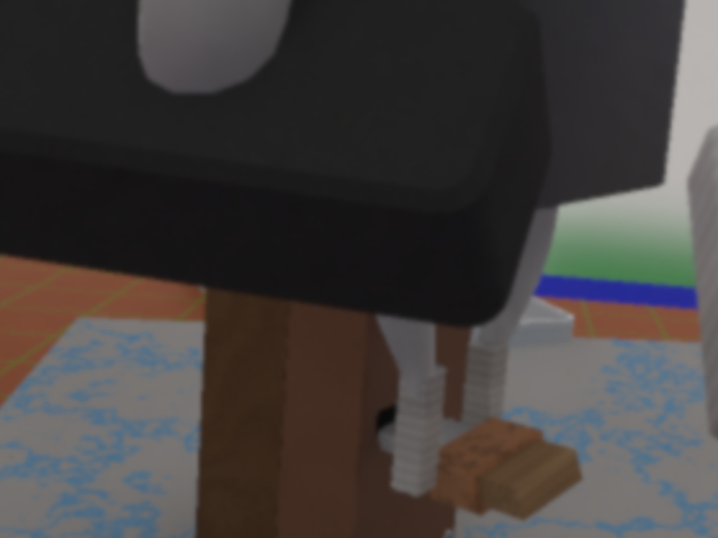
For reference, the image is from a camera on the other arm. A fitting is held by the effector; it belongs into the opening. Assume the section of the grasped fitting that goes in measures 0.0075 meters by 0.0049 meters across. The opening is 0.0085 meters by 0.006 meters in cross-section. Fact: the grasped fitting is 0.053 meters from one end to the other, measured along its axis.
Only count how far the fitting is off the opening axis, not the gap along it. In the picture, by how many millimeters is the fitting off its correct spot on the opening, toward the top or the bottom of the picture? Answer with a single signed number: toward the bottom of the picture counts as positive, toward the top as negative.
+2.8 mm

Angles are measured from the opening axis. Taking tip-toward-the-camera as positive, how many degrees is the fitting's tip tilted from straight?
-21 degrees
